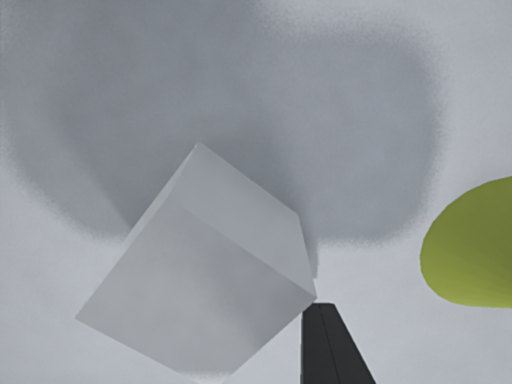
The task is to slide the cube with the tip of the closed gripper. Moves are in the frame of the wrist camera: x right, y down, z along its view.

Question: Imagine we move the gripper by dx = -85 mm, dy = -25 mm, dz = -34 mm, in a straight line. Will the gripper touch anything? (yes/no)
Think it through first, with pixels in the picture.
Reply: Path of the gripper's tip: (316, 309) to (35, 260)
Height above the table: 16 mm to 37 mm
After 16 mm, a finger hits the cube at (255, 352).
Answer: yes

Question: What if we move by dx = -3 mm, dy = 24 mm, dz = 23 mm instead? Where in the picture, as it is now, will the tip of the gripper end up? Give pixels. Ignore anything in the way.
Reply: (299, 344)
